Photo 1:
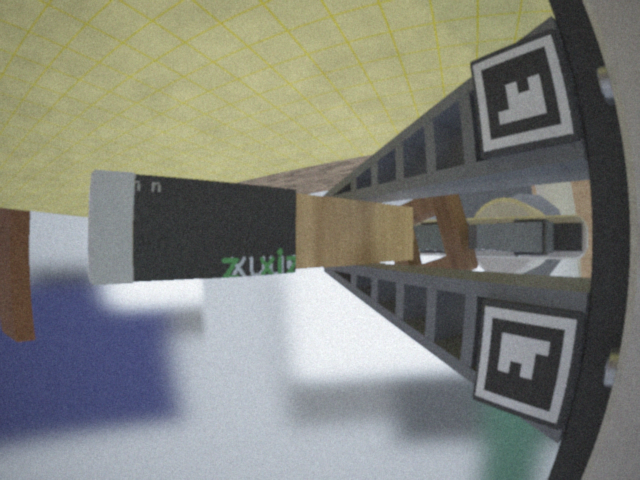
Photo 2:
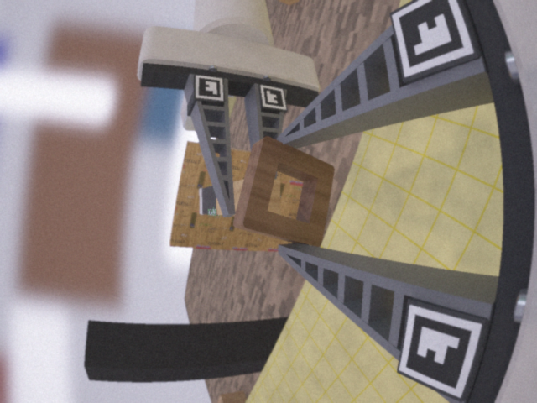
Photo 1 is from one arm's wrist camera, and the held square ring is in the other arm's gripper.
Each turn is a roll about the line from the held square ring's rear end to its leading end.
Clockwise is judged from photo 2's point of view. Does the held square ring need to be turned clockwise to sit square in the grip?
No

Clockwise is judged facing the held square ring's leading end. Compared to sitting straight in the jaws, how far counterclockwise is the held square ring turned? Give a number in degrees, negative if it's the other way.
17.2

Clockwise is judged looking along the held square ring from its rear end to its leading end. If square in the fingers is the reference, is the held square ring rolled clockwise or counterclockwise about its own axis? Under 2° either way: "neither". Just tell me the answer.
Clockwise
